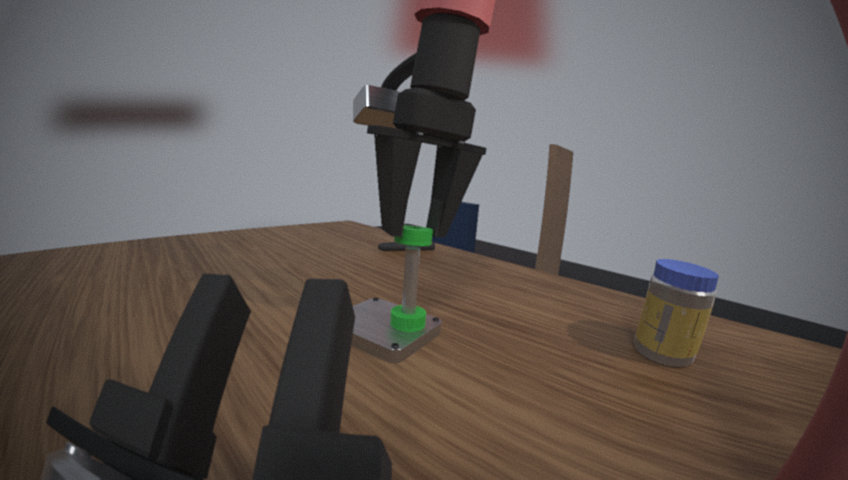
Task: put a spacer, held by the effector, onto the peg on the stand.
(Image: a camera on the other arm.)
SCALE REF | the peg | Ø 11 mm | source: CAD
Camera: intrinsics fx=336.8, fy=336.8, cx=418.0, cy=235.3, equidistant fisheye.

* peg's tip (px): (413, 248)
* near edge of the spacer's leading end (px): (412, 245)
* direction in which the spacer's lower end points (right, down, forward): [-0.10, 0.99, 0.14]

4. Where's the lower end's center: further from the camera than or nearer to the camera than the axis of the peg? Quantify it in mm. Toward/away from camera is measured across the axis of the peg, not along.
Hard to tell from this view: somewhere between 5 mm nearer and 9 mm further. I'd look again from closer, or from another side.
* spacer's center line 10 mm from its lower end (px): (413, 229)
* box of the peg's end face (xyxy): [405, 246, 420, 249]
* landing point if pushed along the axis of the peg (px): (412, 247)

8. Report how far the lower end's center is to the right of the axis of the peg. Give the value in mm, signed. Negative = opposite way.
-1
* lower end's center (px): (412, 242)

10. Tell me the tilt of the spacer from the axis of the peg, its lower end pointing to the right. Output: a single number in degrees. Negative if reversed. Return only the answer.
-2
